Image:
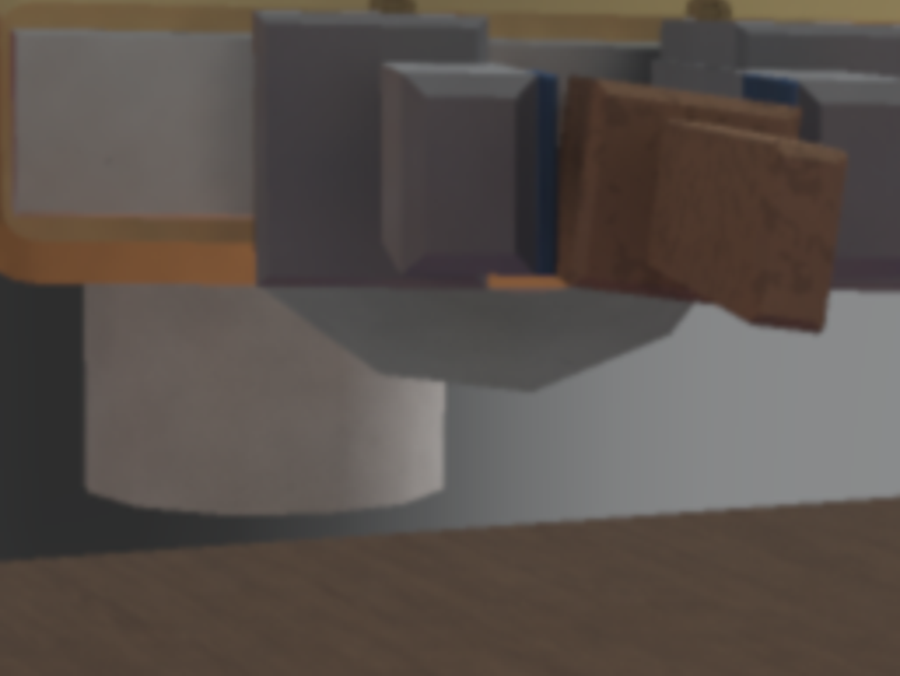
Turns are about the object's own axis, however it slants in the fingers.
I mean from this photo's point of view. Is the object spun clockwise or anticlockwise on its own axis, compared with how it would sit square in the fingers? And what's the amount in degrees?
7° clockwise
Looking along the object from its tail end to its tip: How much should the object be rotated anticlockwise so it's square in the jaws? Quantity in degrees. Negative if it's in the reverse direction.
-7
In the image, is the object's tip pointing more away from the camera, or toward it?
Toward
